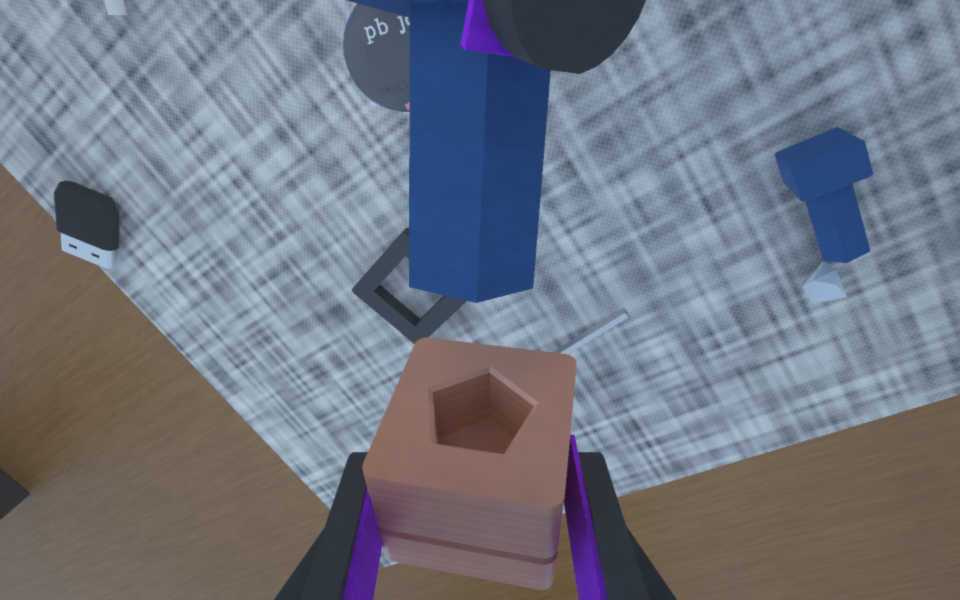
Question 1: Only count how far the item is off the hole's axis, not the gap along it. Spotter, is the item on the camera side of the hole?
Yes
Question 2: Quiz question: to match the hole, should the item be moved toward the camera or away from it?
Away from it
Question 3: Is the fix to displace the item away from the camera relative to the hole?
Yes
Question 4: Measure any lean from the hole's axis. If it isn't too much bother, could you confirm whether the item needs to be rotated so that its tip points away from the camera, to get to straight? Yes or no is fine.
Yes
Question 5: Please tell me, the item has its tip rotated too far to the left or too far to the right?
Too far to the left.
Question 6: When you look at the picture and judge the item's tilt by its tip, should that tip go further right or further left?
The tip should go further right.
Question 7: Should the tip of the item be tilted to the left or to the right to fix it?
The tip should be tilted to the right.
